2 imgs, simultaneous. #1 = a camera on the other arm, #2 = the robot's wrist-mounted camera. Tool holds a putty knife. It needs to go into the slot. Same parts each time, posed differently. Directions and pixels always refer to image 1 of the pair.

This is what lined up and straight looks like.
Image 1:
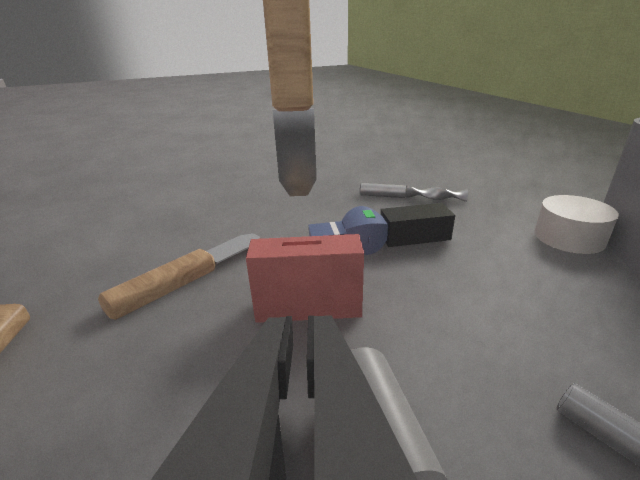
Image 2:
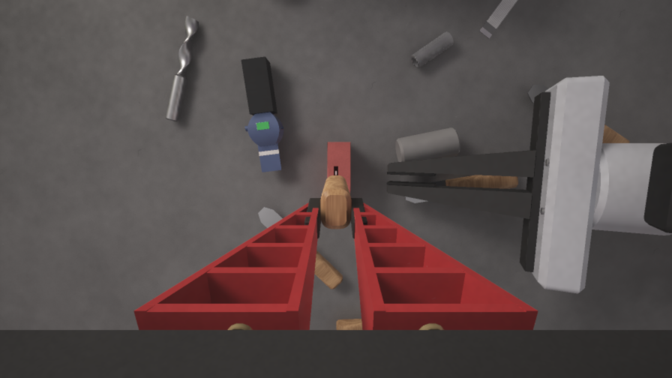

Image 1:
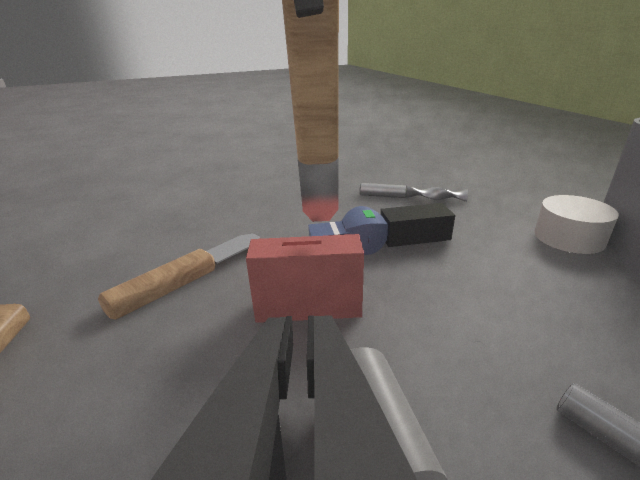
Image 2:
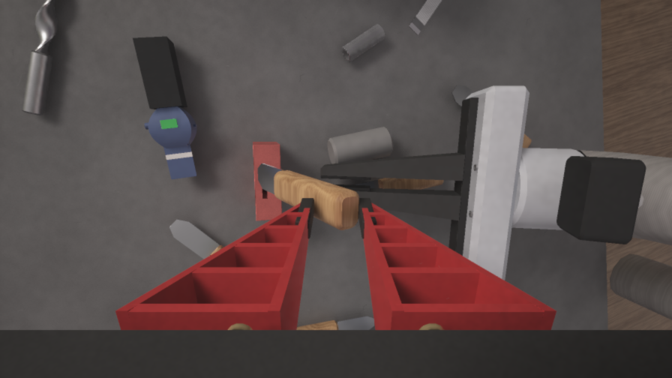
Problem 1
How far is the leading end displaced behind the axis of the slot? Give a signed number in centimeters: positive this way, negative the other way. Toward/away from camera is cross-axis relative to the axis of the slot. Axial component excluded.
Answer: 0.4
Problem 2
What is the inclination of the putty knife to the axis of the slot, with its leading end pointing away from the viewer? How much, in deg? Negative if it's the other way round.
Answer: 20
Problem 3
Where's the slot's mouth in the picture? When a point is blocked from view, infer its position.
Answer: x=301, y=243
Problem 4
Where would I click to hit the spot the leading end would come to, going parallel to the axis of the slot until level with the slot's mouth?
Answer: x=321, y=238

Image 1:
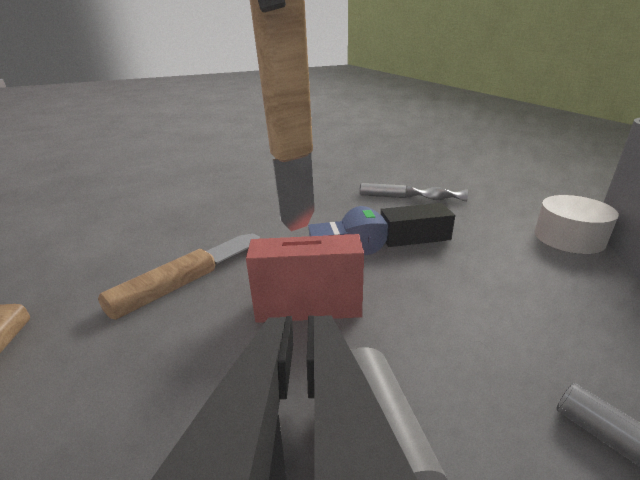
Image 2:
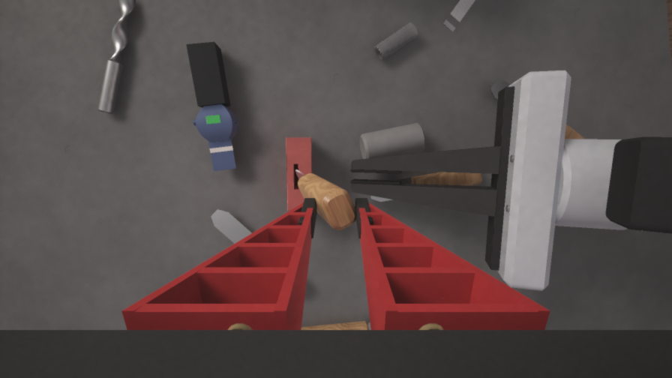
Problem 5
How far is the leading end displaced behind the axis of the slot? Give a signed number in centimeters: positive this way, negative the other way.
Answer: -0.3
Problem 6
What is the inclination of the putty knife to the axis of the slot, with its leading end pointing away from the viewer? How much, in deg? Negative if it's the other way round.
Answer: 10
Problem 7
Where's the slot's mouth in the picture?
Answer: x=301, y=243
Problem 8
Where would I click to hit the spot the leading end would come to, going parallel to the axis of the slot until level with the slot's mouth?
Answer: x=300, y=245

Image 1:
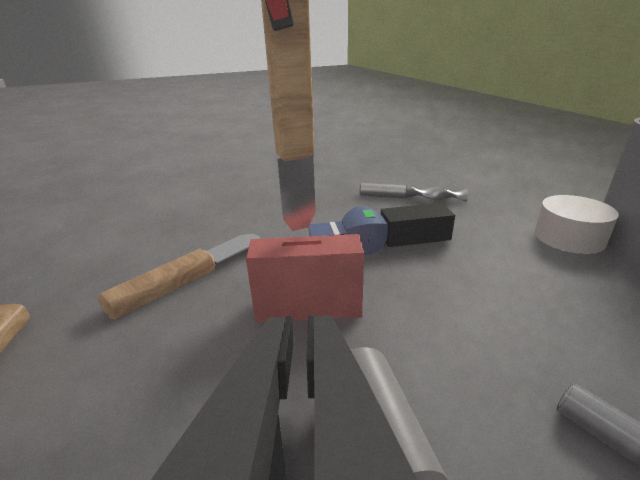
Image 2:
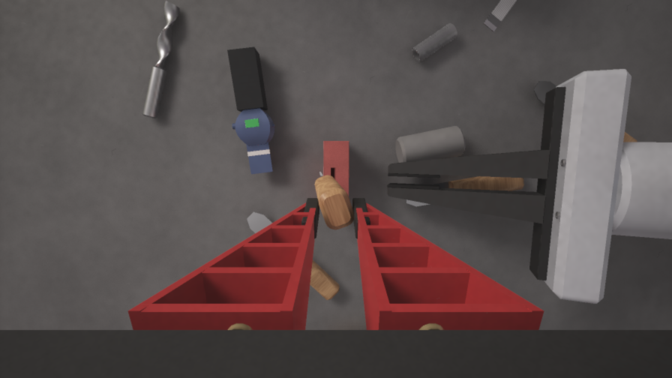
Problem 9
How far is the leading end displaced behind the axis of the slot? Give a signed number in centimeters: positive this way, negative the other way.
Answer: 0.7
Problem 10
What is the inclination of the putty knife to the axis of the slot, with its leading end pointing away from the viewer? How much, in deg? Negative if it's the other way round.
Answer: 3
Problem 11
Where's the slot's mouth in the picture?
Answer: x=301, y=243
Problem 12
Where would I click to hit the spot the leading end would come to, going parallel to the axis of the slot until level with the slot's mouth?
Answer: x=300, y=236

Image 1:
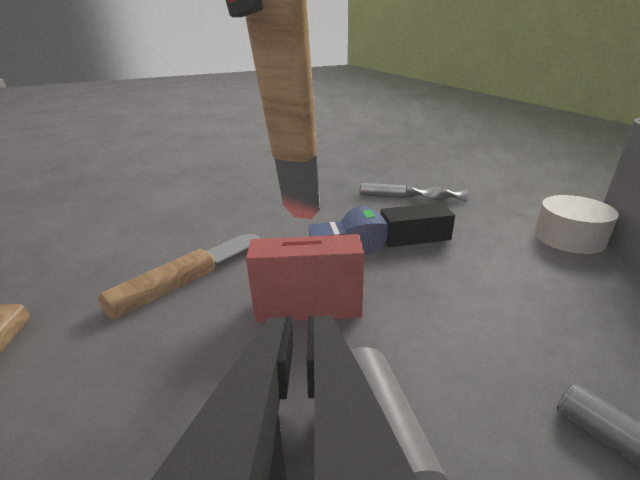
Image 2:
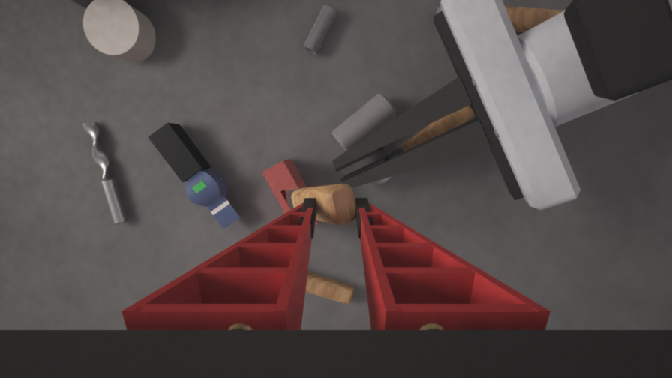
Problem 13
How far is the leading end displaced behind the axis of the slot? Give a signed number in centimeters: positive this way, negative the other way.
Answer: -0.3
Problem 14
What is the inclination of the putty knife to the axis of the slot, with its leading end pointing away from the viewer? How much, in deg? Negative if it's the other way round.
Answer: 23
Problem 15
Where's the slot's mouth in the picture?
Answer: x=301, y=243
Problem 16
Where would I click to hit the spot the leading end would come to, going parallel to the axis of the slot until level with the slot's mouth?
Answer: x=304, y=246

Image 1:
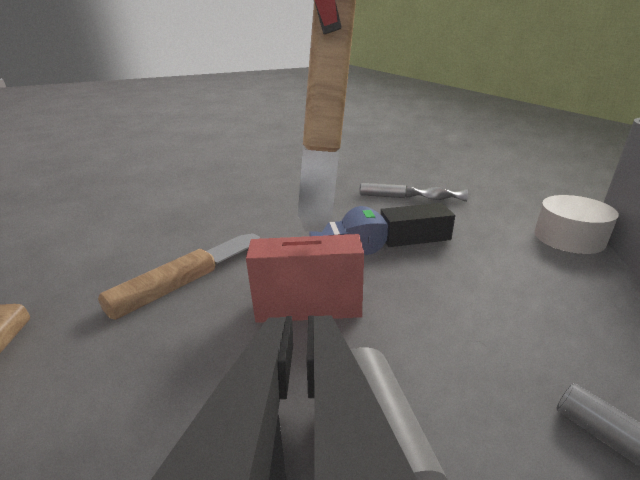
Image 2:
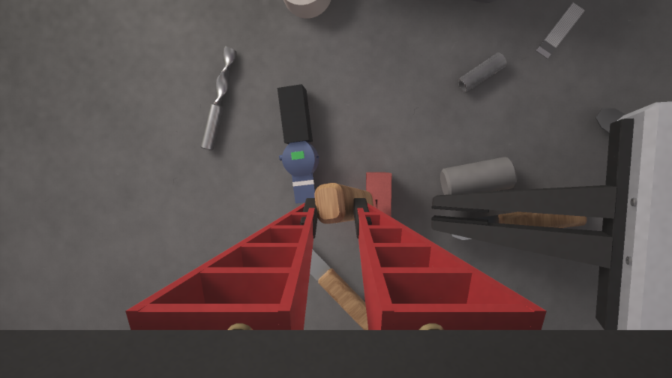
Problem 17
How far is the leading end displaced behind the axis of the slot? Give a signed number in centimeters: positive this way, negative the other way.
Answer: 0.0
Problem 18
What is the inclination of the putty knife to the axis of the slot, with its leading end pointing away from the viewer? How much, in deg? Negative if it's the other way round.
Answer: -13
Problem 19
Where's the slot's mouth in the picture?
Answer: x=301, y=243
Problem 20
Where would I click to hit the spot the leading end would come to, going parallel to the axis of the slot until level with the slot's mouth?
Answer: x=313, y=242
